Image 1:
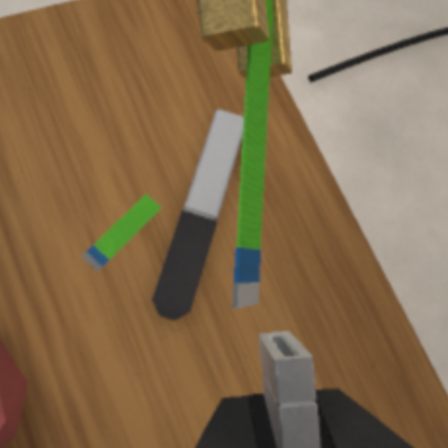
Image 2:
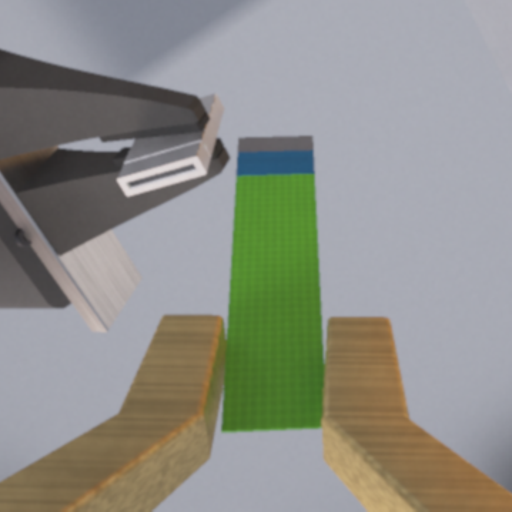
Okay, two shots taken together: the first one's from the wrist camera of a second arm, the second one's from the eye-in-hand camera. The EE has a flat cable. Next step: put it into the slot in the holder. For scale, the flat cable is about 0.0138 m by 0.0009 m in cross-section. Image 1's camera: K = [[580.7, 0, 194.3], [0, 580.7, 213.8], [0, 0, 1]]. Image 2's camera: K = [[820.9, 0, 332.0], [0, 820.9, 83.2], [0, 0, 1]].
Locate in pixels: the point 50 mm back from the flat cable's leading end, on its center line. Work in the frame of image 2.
(274, 379)
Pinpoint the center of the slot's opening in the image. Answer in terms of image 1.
(282, 343)
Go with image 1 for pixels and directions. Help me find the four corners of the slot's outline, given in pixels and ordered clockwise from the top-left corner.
(270, 334), (279, 333), (297, 355), (285, 356)
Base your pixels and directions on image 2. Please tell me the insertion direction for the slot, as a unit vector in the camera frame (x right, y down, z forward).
[0.04, -0.51, 0.86]
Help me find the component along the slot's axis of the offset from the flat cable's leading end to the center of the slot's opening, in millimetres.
2.0 mm
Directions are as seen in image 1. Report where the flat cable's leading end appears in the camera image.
(245, 305)
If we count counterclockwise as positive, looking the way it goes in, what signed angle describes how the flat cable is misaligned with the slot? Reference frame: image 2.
-21°
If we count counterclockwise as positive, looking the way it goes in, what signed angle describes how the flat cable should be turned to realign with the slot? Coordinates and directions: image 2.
21°
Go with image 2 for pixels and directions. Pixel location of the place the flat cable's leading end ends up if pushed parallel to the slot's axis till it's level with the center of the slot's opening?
(276, 132)
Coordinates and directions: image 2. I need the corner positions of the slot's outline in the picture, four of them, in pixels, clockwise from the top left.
(127, 183), (193, 164), (196, 169), (130, 188)
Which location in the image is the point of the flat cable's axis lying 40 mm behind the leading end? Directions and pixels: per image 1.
(258, 81)
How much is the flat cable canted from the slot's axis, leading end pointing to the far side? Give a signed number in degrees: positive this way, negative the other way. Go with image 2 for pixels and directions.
-5
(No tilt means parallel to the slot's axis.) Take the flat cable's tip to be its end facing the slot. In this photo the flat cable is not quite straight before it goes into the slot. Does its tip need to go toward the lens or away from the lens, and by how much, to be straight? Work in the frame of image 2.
Away from the lens, 5°
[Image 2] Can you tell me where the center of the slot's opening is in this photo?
(161, 176)
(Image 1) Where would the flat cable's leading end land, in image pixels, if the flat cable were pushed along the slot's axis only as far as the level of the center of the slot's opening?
(246, 317)
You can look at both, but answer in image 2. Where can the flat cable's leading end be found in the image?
(275, 138)
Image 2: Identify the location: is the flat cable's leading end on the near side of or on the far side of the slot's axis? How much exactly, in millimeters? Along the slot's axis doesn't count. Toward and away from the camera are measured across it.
Near side, 17.0 mm
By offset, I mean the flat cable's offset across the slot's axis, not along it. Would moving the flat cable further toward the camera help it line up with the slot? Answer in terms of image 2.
No
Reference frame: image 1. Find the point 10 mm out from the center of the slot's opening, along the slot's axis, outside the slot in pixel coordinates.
(275, 267)
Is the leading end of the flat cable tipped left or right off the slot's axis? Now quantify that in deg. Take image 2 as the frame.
Left, 7 deg
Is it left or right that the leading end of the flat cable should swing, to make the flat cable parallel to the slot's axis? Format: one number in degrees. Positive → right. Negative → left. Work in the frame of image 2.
7
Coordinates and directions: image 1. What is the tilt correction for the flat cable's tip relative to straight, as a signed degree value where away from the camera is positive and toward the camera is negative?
+3°
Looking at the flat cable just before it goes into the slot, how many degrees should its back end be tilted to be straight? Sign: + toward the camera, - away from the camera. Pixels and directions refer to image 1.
+3°
